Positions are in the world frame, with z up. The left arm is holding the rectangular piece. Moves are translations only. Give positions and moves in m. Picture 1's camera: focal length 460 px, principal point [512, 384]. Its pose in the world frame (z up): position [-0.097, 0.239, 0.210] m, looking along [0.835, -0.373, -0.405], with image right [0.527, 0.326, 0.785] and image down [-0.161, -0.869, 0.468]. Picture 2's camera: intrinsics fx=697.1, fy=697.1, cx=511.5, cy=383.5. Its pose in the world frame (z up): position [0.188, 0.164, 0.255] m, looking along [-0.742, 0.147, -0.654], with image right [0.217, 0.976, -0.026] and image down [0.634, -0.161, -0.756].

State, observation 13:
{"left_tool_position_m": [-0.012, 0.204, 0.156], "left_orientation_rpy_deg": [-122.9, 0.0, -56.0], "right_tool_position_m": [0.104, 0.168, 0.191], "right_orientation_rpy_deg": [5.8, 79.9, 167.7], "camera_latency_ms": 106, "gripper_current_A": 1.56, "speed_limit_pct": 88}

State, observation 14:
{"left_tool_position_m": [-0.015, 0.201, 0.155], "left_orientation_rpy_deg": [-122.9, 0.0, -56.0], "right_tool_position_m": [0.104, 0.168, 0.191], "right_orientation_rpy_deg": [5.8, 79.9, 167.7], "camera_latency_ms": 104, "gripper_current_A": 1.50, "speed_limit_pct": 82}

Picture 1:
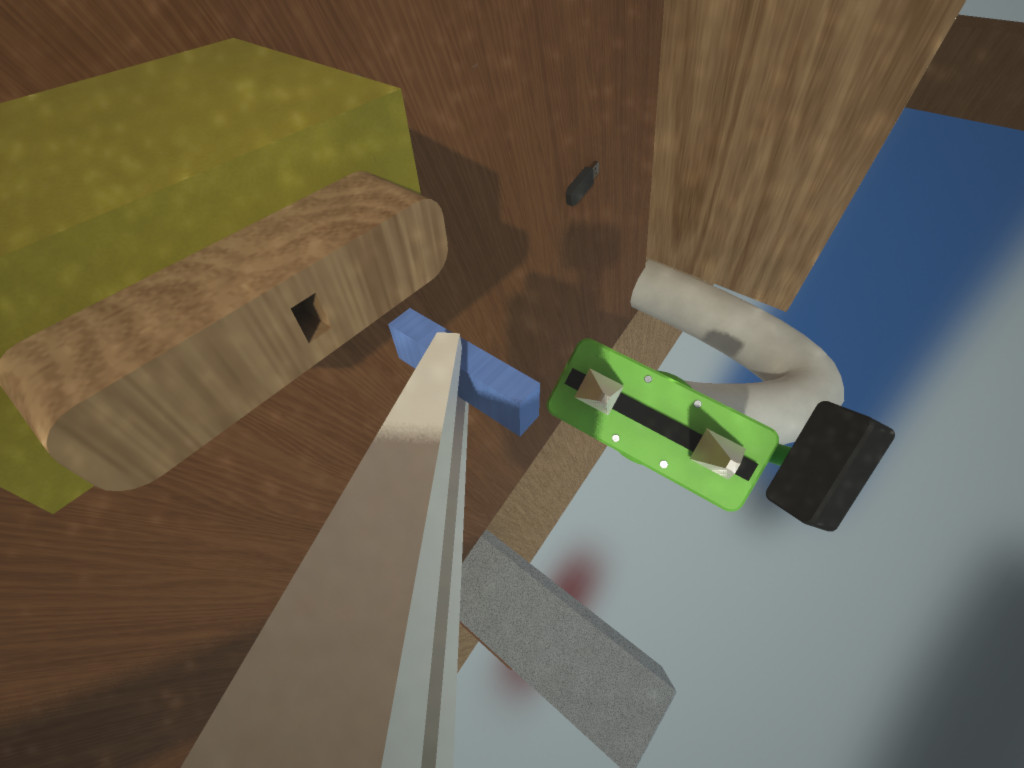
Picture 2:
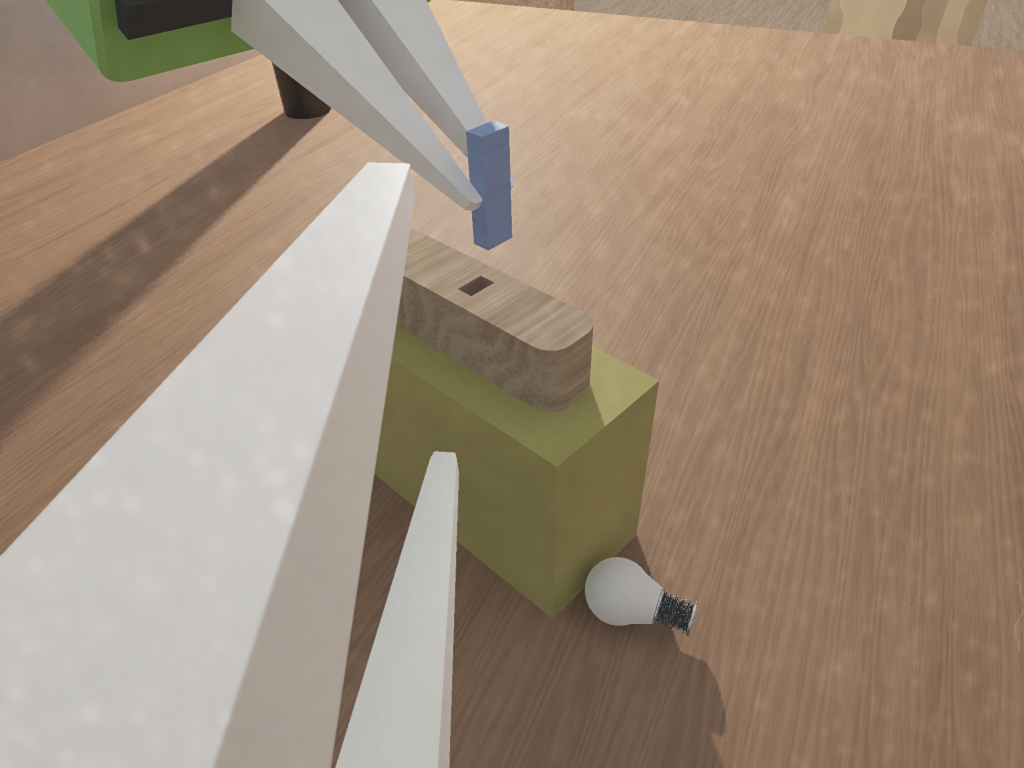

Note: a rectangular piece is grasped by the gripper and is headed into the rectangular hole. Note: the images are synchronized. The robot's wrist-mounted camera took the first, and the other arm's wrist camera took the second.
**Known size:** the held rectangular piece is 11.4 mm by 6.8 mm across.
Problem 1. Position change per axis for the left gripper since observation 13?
[-0.003, -0.003, -0.001]
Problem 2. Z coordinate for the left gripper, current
0.155
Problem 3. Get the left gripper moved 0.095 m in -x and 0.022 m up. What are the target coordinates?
[-0.110, 0.201, 0.177]
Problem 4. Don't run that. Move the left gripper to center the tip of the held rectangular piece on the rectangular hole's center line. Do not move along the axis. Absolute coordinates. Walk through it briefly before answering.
Now at [-0.015, 0.201, 0.155]
Move by [-0.009, -0.006, 0.000]
x: -0.015 - 0.009 = -0.024
y: 0.201 - 0.006 = 0.195
z: 0.155 + 0.000 = 0.155
Answer: [-0.024, 0.195, 0.155]
